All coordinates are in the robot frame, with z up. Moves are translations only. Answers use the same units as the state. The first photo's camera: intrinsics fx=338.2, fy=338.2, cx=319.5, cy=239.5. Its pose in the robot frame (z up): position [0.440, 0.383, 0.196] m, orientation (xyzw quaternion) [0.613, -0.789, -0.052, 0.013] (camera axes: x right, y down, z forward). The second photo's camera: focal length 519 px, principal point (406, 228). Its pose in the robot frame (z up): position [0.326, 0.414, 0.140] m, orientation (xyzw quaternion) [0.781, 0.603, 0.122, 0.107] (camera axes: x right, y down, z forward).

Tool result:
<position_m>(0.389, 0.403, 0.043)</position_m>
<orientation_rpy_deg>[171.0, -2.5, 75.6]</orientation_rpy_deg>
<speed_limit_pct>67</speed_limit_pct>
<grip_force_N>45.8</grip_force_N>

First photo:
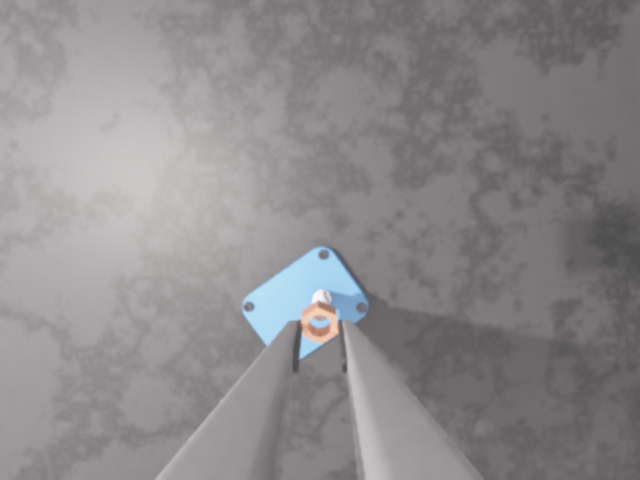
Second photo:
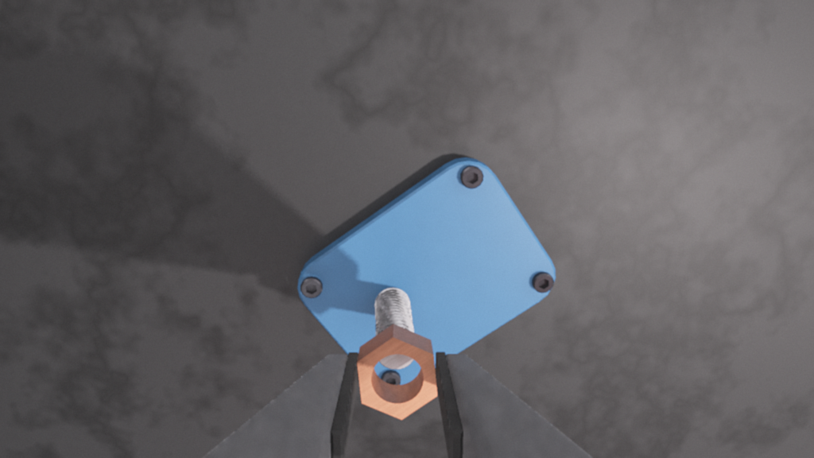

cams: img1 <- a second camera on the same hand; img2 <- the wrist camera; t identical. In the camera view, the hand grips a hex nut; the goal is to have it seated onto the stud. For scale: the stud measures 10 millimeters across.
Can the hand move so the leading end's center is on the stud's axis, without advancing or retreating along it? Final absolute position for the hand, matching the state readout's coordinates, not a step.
(0.390, 0.403, 0.043)

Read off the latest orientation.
[171.0, -2.5, 75.6]
